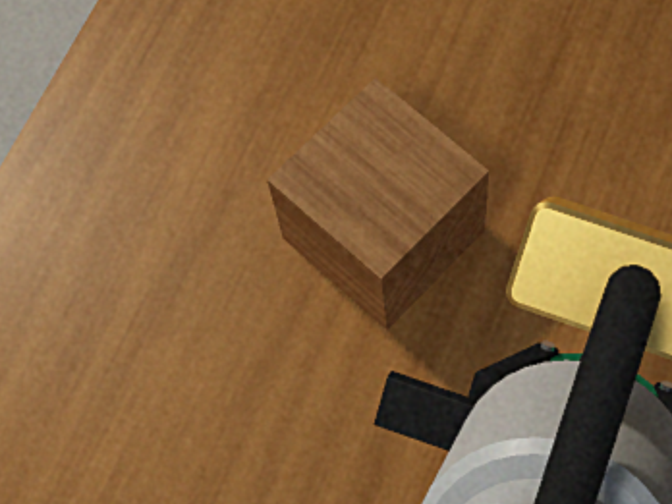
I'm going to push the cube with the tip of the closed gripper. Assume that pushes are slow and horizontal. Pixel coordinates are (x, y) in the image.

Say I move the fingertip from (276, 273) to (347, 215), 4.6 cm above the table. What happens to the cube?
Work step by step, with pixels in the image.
In the image, it goes mostly right.
The center of mass is at (381, 206). Projected to the push's height, it's at (379, 189).
The push's line passes through the center of mass.
Pushing right, through the center of mass, slides it with almost no turn.
Answer: It slides along with almost no turn.
